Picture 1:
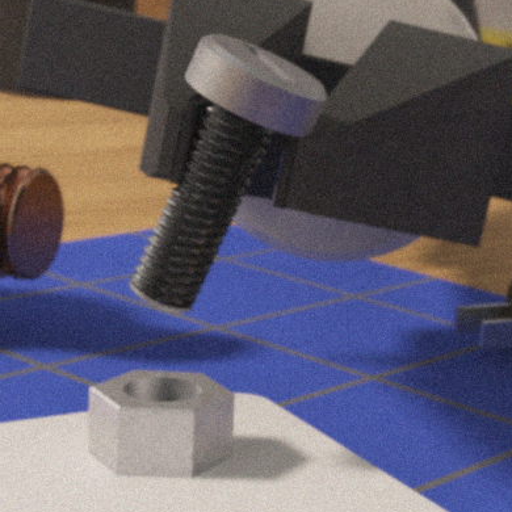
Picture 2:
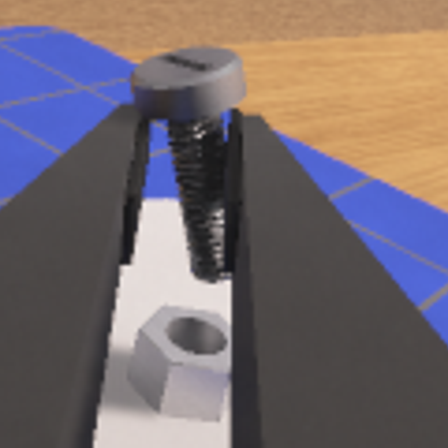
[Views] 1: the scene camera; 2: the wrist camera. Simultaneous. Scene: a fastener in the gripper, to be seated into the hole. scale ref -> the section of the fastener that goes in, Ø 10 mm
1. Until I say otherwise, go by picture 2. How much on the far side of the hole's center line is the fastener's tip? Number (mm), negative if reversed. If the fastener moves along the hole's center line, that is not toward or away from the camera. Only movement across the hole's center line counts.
0
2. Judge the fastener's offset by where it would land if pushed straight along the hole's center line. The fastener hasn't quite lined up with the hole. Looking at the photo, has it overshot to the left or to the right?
It has overshot to the right.
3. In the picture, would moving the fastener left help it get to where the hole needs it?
Yes
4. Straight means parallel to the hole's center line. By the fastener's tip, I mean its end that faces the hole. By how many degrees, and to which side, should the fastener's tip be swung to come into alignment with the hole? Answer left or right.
22 degrees, left
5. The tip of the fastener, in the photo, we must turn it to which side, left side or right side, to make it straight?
left
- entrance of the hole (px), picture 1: (162, 389)
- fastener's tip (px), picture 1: (159, 297)
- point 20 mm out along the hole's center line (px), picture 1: (166, 256)
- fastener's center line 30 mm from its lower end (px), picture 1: (244, 112)
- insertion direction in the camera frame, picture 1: [-0.09, 0.96, 0.26]
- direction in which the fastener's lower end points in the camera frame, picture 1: [-0.45, 0.86, 0.23]
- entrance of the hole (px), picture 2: (196, 335)
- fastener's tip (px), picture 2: (218, 269)
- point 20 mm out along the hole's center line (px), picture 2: (222, 234)
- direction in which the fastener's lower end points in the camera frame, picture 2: [0.15, 0.97, 0.21]
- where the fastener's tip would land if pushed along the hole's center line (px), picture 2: (200, 338)
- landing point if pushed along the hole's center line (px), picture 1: (157, 387)
